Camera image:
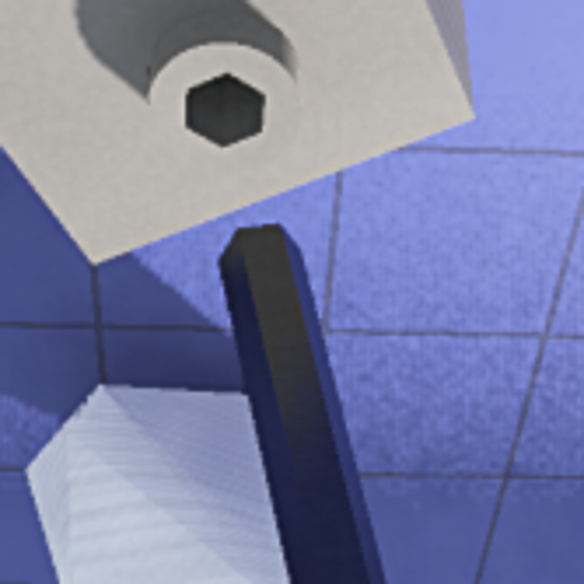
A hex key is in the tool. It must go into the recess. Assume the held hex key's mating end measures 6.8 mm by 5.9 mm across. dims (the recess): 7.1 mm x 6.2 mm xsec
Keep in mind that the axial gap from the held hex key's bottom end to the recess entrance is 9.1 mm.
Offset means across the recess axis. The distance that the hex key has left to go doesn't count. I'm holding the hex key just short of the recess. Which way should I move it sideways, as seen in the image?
Left.
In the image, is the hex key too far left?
No
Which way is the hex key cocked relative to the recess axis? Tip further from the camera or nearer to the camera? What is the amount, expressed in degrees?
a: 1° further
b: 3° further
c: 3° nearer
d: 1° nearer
b
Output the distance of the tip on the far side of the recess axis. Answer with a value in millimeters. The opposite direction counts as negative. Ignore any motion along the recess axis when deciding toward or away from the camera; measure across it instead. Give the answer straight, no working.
5
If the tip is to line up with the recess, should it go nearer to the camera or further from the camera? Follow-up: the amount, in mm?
Nearer, 5 mm
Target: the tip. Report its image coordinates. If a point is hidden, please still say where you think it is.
[258, 251]
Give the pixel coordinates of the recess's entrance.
[225, 111]
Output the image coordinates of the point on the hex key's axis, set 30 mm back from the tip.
[330, 550]
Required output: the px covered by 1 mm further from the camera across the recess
10.8
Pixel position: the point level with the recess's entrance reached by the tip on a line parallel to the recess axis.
[256, 166]
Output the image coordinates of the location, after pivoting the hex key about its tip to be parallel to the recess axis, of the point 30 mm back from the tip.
[267, 569]
